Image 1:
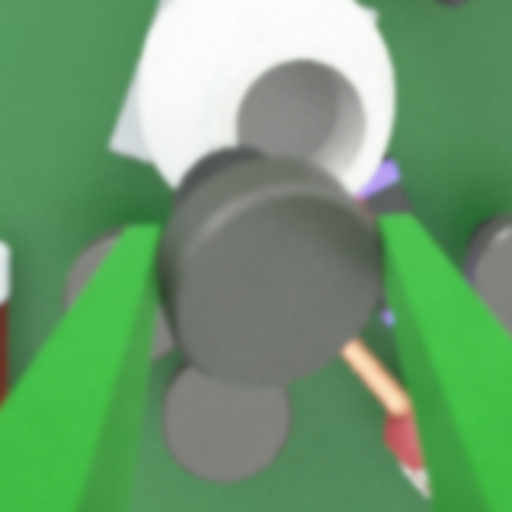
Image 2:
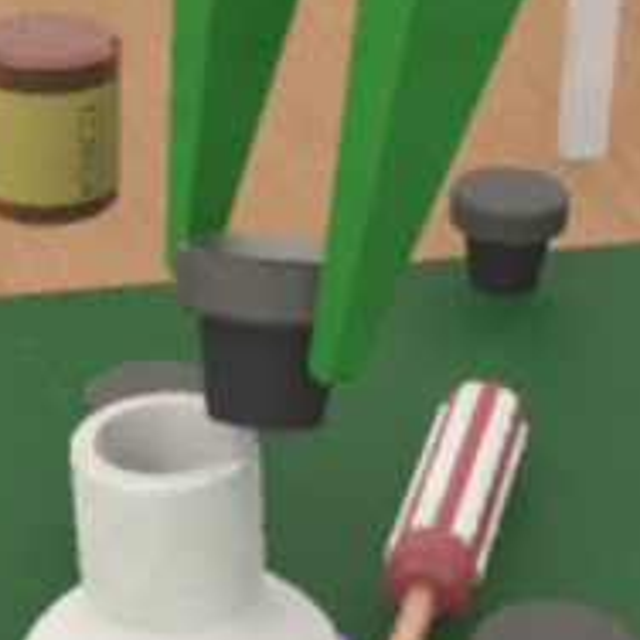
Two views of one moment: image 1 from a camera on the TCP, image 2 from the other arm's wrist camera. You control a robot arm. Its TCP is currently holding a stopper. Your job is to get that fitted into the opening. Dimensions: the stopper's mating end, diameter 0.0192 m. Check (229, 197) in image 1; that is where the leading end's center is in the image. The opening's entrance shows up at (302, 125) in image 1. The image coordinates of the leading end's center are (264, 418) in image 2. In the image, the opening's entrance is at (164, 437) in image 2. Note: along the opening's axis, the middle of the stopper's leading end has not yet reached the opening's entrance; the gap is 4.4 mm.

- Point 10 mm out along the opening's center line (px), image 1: (314, 135)
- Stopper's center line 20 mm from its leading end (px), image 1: (273, 277)
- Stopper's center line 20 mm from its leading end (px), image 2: (275, 271)
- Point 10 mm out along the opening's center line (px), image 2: (160, 373)
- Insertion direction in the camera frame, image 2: [0.05, 0.91, 0.41]
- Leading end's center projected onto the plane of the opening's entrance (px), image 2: (265, 447)
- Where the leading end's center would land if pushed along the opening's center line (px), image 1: (226, 191)
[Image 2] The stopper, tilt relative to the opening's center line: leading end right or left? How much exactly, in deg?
Left, 7°
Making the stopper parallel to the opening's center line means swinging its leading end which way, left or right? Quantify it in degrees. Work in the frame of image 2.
Right, 7°
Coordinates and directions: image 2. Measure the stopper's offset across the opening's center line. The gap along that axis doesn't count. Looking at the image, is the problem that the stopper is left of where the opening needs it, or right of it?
It's right of it.
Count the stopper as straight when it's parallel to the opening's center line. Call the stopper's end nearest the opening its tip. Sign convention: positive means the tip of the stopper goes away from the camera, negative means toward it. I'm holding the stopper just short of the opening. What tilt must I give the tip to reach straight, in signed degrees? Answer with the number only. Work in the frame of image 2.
18
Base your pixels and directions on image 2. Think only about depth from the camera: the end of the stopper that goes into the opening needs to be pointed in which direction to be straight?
Away from the camera
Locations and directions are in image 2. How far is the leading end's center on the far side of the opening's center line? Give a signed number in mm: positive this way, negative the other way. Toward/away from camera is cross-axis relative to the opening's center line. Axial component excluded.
-4
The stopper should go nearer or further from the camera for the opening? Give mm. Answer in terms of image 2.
Further, 4 mm.
